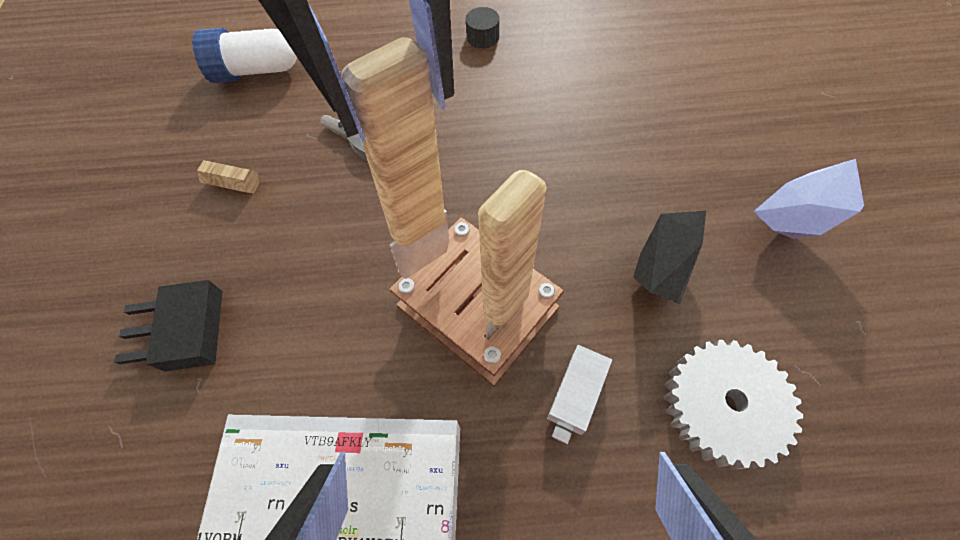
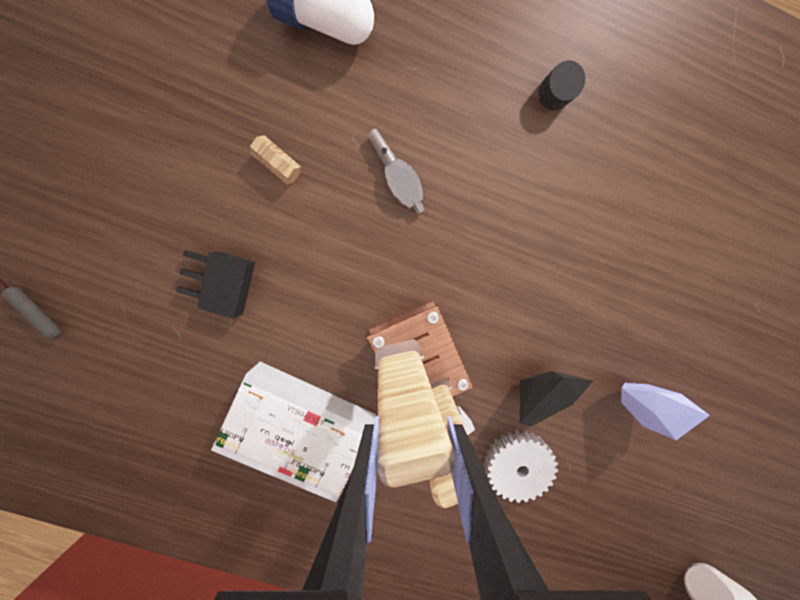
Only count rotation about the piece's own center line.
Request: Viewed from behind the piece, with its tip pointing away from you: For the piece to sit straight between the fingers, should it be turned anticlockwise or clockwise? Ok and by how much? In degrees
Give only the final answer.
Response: Clockwise, 12°

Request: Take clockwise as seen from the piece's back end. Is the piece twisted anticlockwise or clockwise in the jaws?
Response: Anticlockwise

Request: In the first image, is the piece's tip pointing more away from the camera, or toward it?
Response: Away
